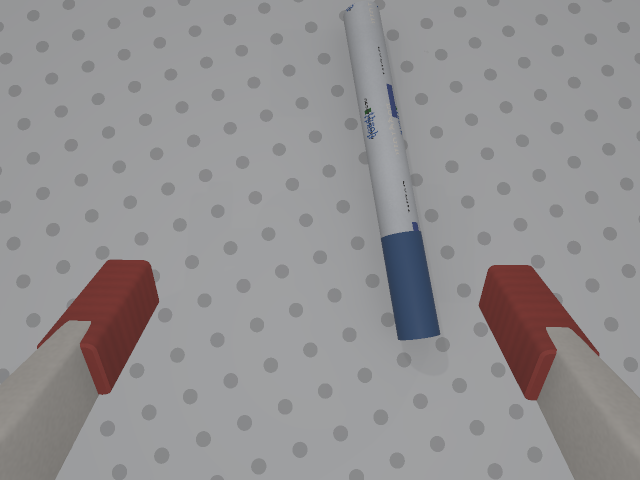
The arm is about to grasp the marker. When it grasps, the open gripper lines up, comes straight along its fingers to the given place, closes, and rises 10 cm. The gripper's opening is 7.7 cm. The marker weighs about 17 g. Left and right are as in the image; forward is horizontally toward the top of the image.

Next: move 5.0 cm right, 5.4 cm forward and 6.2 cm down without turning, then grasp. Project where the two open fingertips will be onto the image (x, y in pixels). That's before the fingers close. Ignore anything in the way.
(347, 158) and (537, 161)

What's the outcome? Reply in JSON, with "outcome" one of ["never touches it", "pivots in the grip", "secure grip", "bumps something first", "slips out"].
{"outcome": "secure grip"}

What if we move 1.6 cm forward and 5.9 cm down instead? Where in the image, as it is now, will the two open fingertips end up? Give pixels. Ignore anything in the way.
(218, 251) and (419, 254)

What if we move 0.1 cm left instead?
(153, 282) and (479, 286)

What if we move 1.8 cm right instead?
(233, 282) and (559, 286)

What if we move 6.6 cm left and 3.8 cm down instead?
(0, 289) and (236, 293)
